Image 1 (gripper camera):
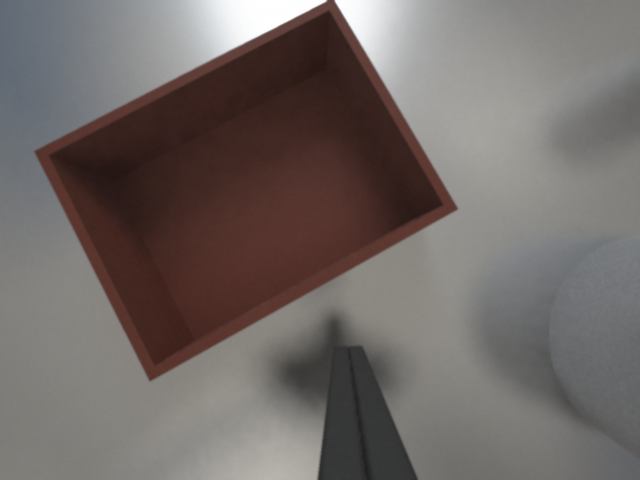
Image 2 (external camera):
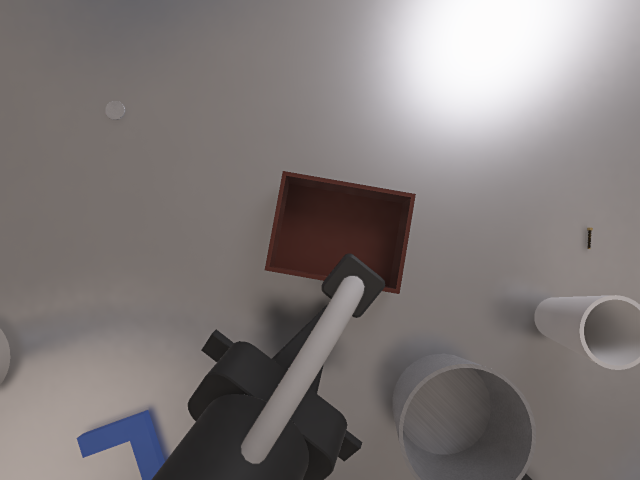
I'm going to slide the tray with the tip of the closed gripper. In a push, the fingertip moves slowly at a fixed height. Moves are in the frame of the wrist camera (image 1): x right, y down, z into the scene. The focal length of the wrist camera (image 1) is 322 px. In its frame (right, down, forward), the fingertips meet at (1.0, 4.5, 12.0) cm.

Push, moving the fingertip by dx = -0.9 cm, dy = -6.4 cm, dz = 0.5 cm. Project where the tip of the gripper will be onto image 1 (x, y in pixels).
(322, 191)

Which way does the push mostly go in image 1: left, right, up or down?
up

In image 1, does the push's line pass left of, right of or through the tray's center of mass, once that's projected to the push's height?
Right of it

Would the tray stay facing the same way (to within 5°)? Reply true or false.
false

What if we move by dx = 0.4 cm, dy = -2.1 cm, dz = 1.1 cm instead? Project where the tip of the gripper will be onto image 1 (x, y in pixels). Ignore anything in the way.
(354, 298)

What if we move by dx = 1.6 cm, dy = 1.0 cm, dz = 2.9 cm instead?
(376, 358)

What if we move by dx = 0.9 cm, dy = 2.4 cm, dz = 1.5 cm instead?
(365, 405)

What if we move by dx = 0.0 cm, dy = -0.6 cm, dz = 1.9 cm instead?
(343, 330)
